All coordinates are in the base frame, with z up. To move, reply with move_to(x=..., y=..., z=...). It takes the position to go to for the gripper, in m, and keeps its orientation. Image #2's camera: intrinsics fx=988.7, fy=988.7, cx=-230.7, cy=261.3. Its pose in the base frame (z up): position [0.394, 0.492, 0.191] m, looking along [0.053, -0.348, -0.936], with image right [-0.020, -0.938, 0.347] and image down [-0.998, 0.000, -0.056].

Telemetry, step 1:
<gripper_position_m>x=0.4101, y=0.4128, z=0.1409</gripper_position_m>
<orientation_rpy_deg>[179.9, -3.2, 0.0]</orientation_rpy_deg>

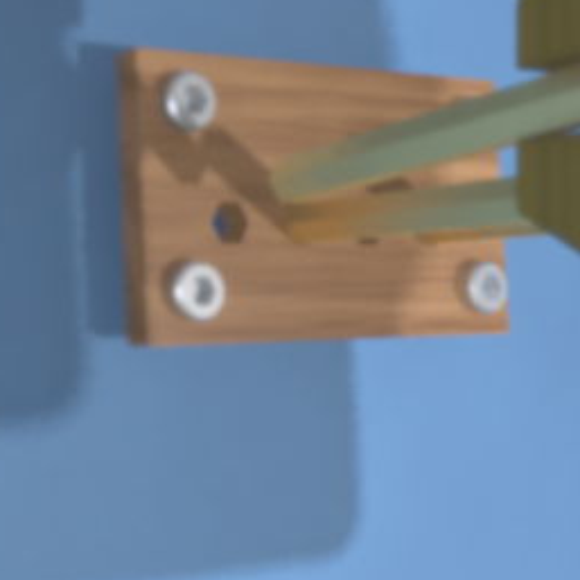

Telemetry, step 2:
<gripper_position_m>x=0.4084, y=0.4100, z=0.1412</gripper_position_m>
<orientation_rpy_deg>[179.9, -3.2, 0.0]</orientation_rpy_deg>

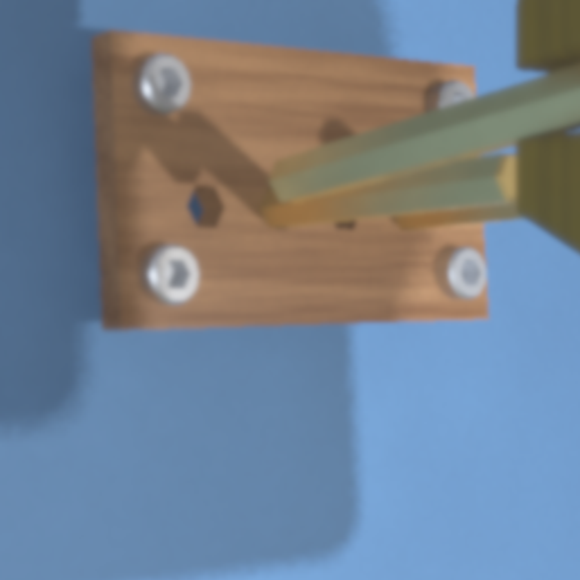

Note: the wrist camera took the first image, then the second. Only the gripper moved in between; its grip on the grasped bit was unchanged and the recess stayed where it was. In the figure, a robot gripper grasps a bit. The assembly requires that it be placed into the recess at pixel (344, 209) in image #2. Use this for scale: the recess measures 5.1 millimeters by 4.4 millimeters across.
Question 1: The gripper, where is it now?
x=0.4084, y=0.4100, z=0.1412
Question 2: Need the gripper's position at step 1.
x=0.4101, y=0.4128, z=0.1409
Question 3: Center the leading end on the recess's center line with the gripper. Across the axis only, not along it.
move_to(x=0.4069, y=0.3920, z=0.1412)
